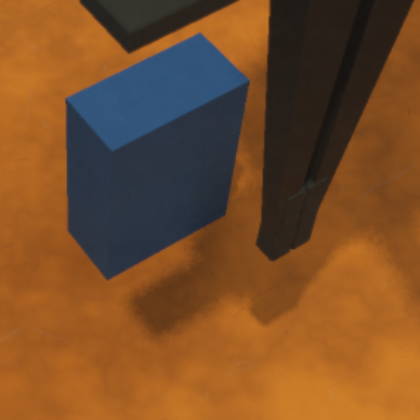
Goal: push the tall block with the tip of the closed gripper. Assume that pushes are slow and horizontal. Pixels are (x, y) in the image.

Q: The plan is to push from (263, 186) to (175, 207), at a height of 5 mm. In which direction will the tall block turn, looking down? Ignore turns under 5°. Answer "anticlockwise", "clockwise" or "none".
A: none
